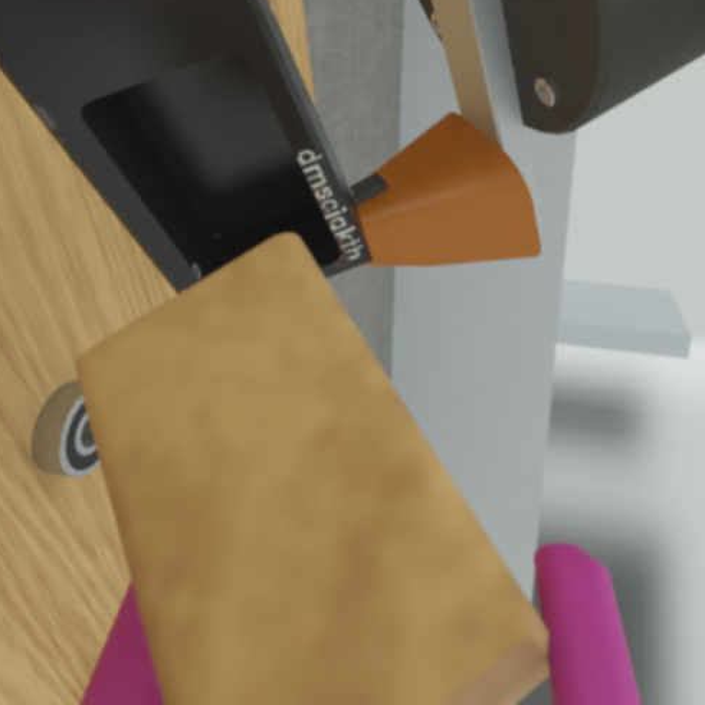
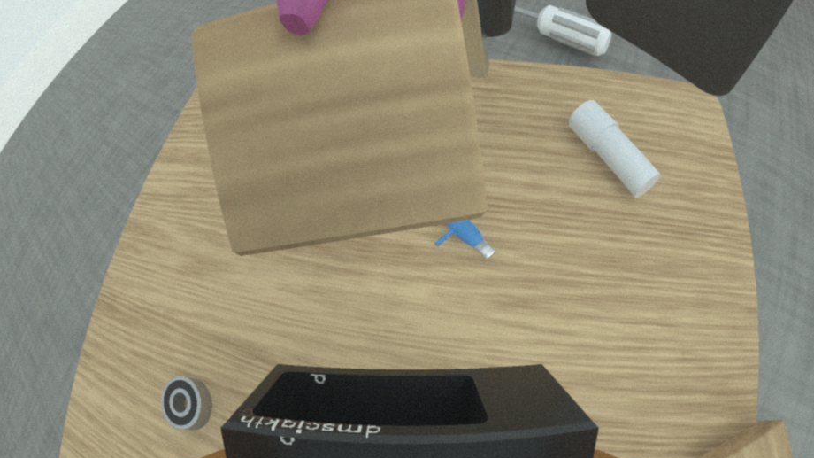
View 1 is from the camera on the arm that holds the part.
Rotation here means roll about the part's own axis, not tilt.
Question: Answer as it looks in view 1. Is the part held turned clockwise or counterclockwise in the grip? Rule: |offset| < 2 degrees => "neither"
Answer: counterclockwise

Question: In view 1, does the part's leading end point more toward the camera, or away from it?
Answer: away
